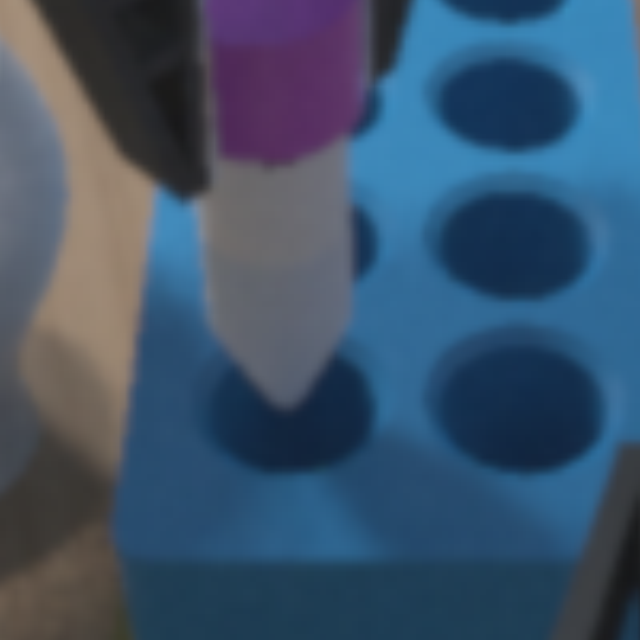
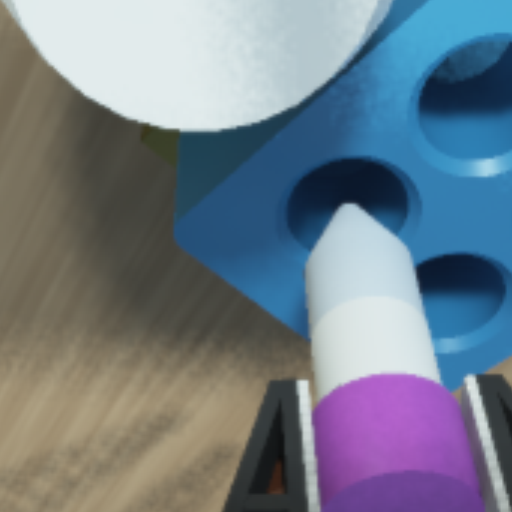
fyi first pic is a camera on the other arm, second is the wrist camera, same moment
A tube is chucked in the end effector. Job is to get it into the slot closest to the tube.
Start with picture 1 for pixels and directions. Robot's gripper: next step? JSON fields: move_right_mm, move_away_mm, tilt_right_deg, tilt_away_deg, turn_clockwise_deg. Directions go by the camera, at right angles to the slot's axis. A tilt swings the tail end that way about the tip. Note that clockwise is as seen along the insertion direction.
{"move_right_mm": 0.6, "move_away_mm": -0.7, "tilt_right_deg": 0, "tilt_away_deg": 0, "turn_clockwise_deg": 0}
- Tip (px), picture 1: (286, 393)
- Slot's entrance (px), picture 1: (291, 398)
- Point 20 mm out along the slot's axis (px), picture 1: (283, 277)
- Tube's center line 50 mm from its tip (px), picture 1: (264, 54)
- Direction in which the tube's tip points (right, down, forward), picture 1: [-0.05, 0.66, 0.75]
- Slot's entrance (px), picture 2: (348, 217)
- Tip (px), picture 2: (348, 213)
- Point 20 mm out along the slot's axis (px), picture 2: (361, 301)
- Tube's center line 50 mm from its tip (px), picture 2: (390, 462)
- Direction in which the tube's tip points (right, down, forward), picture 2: [-0.02, -0.70, 0.72]
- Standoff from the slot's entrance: 0.2 mm
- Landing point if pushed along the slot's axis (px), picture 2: (348, 213)
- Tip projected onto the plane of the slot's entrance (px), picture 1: (286, 393)
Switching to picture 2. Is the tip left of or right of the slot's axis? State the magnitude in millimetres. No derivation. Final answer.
Right, 0.2 mm
